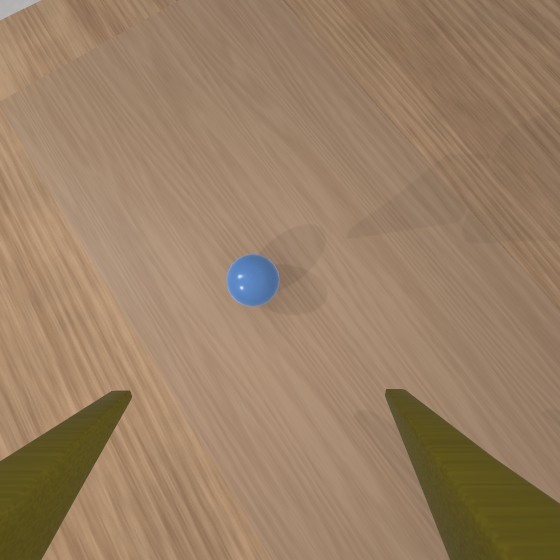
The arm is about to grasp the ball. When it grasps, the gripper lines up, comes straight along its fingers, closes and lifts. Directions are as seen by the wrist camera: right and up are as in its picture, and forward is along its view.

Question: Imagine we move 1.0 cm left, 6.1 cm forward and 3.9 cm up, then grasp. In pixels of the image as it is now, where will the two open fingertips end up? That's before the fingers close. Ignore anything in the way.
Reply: (174, 288) and (329, 287)

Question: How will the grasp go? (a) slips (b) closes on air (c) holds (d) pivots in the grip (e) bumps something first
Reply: a
